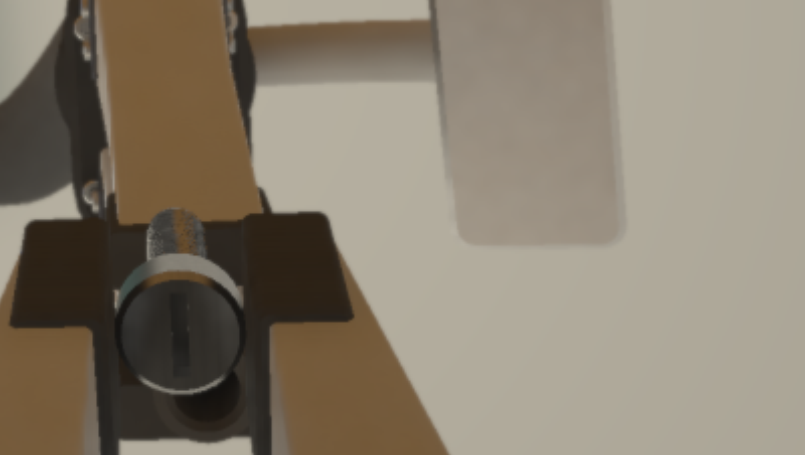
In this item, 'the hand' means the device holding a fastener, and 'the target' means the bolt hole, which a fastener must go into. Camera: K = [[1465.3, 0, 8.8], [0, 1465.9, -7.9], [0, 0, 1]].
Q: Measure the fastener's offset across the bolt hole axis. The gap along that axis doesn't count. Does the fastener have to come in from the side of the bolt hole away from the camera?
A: No
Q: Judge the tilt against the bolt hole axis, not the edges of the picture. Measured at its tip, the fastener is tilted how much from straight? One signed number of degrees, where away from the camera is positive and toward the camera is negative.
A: -2.2°
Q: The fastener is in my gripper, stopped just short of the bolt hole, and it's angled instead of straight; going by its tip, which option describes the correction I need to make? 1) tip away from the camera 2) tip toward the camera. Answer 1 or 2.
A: 1
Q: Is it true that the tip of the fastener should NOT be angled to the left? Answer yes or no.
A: no
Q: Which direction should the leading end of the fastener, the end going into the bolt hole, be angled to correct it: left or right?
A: left
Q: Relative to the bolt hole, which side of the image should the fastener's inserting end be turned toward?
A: Left
